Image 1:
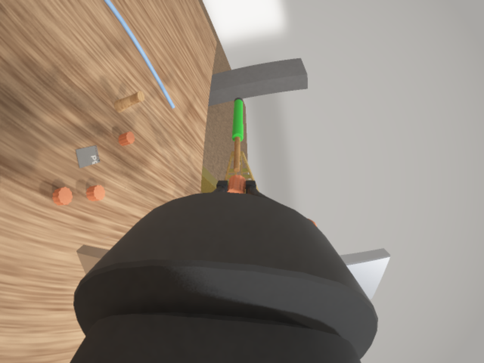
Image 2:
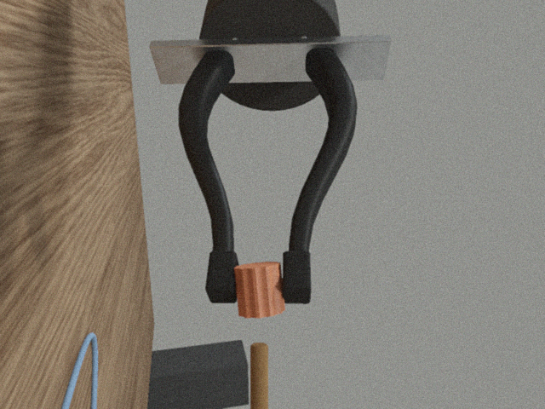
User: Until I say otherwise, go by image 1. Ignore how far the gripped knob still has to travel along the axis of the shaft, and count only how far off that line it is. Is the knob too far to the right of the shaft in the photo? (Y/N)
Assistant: Y

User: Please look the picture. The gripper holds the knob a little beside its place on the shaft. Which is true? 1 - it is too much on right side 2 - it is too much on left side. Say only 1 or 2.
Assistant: 1

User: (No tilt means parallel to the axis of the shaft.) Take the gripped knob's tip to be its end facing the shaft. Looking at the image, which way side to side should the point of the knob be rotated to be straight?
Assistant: Left
